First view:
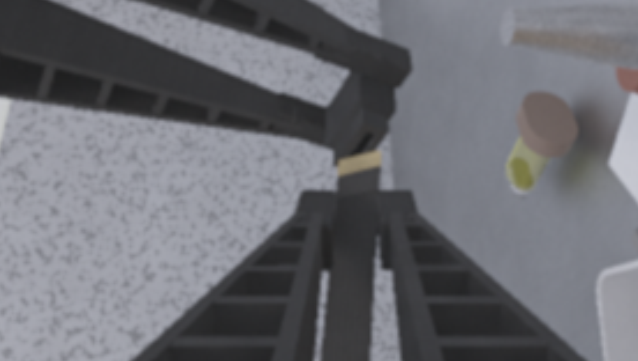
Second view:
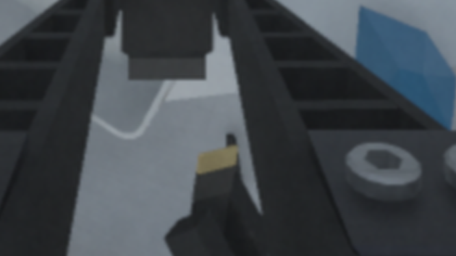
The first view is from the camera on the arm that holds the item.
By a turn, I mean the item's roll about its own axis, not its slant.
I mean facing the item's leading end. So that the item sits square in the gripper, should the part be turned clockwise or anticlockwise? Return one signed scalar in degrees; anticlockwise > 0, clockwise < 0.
27
